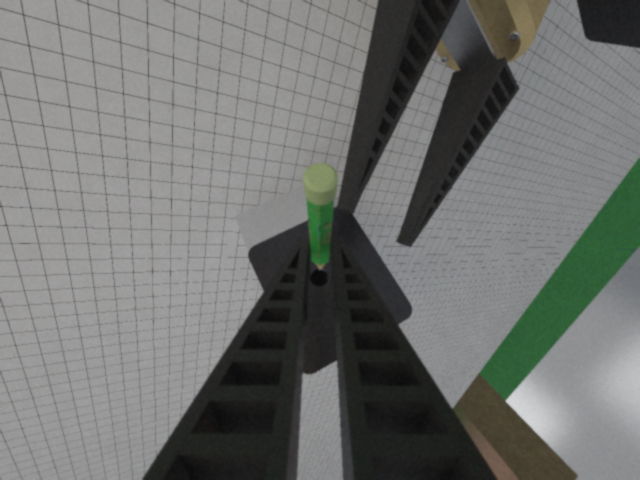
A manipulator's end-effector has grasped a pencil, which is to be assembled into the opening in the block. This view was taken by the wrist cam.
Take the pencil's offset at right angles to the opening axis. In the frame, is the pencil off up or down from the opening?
up
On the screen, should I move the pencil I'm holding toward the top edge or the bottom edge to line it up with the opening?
bottom
